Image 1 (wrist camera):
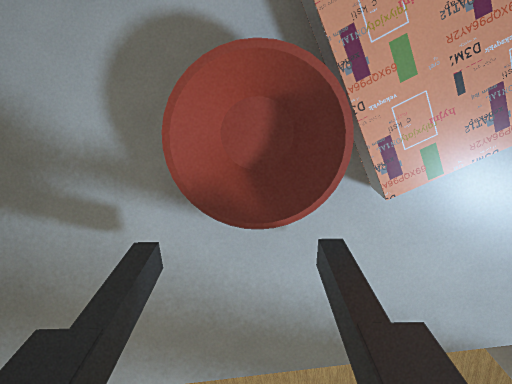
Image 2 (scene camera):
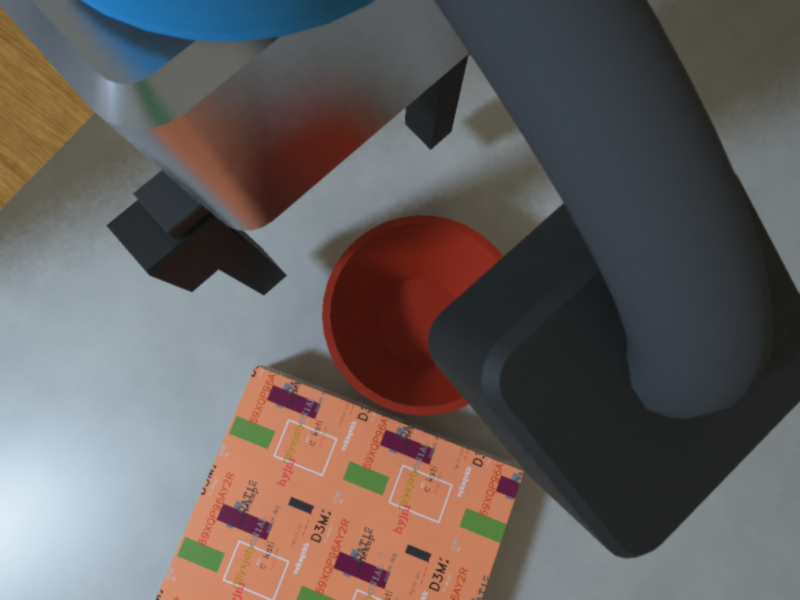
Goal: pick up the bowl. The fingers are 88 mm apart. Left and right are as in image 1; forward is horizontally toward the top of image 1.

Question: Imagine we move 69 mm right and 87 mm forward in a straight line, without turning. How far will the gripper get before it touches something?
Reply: About 36 mm
